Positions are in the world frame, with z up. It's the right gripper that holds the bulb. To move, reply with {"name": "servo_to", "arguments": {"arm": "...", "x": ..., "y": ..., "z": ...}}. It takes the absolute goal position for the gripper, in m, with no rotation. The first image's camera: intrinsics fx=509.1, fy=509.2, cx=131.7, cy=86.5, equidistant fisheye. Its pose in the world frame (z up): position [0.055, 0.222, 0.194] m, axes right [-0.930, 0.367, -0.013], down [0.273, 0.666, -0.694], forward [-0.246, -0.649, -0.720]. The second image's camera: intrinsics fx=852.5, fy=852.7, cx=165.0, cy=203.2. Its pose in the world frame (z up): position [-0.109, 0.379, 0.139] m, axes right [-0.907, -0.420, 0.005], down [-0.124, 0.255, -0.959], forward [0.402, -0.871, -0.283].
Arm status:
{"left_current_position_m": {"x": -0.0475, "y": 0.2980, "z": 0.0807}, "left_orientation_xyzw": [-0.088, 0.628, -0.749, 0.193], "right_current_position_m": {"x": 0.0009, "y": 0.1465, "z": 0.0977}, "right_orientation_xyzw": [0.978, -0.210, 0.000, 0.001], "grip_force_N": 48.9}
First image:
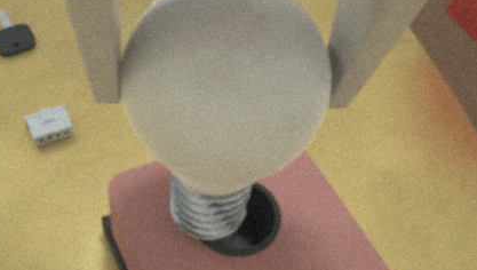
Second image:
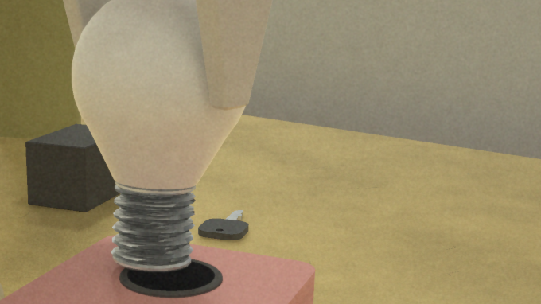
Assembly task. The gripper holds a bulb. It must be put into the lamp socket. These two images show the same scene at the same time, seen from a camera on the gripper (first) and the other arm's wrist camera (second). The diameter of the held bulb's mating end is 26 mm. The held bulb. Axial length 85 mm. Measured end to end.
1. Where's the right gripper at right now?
{"x": 0.0009, "y": 0.1465, "z": 0.0977}
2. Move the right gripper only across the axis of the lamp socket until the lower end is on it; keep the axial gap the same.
{"name": "servo_to", "arguments": {"arm": "right", "x": -0.0080, "y": 0.1512, "z": 0.0977}}
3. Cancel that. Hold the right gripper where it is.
{"name": "servo_to", "arguments": {"arm": "right", "x": 0.0009, "y": 0.1465, "z": 0.0977}}
